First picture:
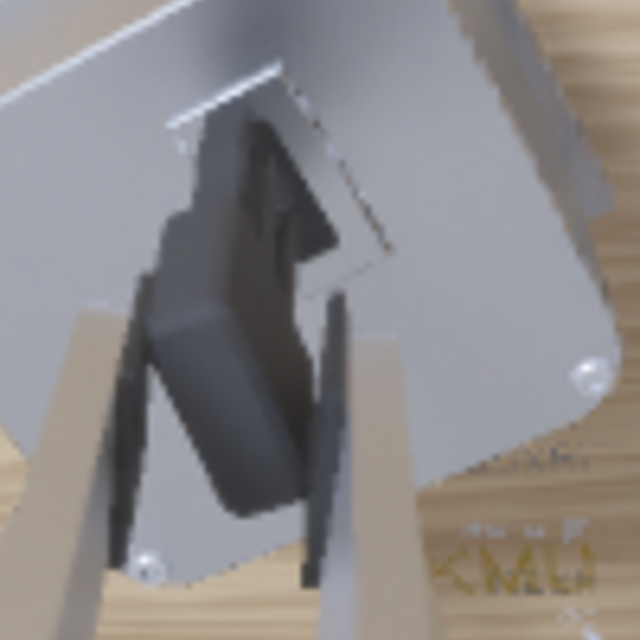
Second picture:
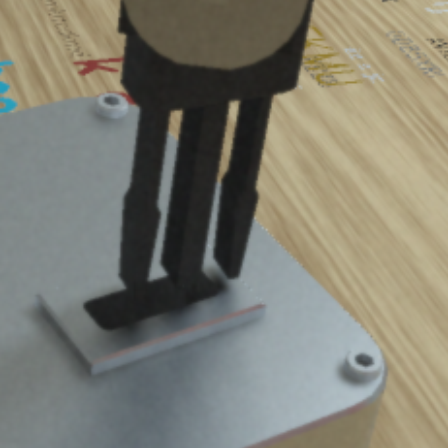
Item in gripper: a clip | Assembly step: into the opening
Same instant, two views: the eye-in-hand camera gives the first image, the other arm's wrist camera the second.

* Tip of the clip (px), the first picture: (252, 168)
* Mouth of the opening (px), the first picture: (281, 193)
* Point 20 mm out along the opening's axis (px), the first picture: (277, 278)
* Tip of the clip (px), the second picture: (179, 276)
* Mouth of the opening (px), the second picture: (152, 298)
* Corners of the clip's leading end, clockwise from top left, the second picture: (117, 274), (223, 253), (240, 277), (133, 299)
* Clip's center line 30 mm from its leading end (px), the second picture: (210, 80)
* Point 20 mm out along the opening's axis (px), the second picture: (170, 172)
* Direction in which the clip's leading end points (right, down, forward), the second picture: [-0.12, 0.76, 0.64]
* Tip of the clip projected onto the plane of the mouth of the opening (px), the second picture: (178, 283)
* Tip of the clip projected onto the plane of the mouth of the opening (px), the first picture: (253, 163)
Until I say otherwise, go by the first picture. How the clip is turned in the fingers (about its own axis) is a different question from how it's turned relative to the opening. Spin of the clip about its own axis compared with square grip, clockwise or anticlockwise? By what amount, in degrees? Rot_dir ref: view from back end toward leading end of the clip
Anticlockwise, 27°
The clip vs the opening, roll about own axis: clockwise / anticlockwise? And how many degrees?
Clockwise, 8°
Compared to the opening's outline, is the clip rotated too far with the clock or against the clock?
with
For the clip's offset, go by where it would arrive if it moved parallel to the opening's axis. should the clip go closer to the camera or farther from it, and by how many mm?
farther from the camera, 3.3 mm
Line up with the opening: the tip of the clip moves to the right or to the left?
Right
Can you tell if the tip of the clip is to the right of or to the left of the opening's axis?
Left
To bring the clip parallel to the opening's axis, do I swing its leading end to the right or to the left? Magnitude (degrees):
0°
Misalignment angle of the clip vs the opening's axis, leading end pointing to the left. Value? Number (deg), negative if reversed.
0
